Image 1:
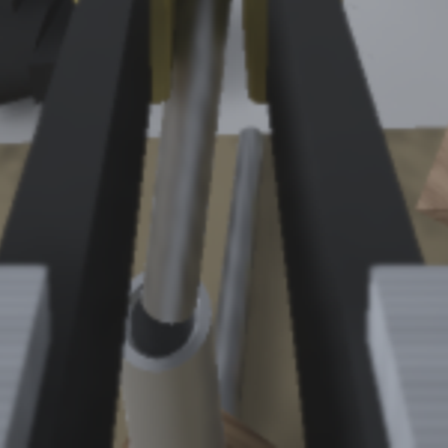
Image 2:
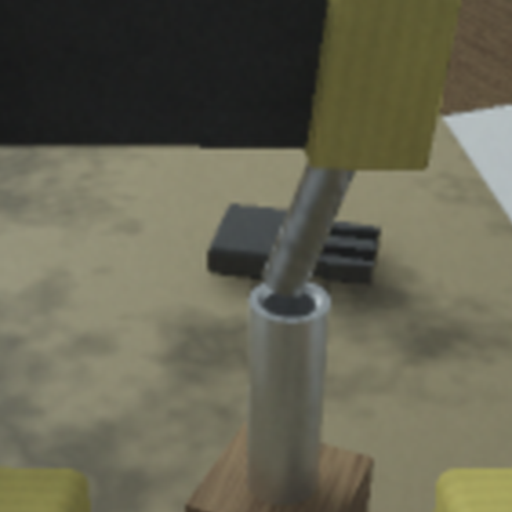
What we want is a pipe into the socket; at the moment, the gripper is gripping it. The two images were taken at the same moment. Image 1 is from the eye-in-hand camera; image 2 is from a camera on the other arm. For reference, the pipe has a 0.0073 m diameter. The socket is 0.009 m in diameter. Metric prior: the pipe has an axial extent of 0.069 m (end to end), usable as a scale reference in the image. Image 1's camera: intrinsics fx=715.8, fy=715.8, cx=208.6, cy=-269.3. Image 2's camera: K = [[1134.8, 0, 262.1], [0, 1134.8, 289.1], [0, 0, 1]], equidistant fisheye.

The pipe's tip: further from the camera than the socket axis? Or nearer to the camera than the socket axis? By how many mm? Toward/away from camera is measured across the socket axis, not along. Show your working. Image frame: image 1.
Image 1: tip at (169, 299), socket at (161, 314)
Image 2: tip at (284, 281), socket at (289, 300)
Let g be the gap along the axis, d the offset away from image 1's camera, and s the offset to the right in image 1
s ≈ 1.3 mm
In image 1 it looks 1.4 mm out along the axis: 0.58 g + 0.81 d - 0.01 s = 1.4
In image 2 it looks 3.0 mm out along the axis: 0.84 g + 0.2 d - 0.5 s = 3.0
Solving: g = 4.7 mm, d = -1.6 mm
Answer: 1.6 mm nearer

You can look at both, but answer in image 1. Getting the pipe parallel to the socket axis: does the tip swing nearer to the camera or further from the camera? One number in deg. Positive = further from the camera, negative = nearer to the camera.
12

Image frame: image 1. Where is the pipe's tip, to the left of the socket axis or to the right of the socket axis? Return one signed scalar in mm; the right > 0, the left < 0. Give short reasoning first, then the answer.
Tip at (169, 299), socket at (161, 314)
Gap along the axis ≈ 4.7 mm
Pushed straight in, it lands at (172, 325)
Its miss has a component of 9.6 px to the right
Scale that way ≈ 7.63 px/mm
Offset = 9.6 / 7.63 = 1.3 mm
Answer: 1.3

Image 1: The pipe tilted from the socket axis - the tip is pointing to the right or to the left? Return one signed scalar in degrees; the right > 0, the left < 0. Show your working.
Tip at (169, 299)
30 mm back along its center line: (195, 75)
If it were straight, that would be at (146, 113)
The difference has a component of 55.4 px to the right
At about 8.1 px/mm, that's 55.4 / 8.1 = 6.8 mm
Its top leans asin(6.8 / 30) = 13° that way, so its tip points to the left
Answer: -13

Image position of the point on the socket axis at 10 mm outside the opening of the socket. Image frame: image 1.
(154, 258)

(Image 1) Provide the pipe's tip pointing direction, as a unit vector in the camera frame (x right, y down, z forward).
[-0.11, 0.99, 0.03]

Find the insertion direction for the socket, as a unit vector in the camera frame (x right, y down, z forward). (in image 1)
[0.08, 0.96, 0.28]

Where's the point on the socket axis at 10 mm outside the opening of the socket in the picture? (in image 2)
(292, 247)

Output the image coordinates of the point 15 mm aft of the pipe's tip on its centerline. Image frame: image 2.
(313, 209)

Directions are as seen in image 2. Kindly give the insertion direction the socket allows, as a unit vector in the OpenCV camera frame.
[-0.02, 0.85, 0.53]

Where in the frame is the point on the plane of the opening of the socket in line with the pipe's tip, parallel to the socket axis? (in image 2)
(283, 305)
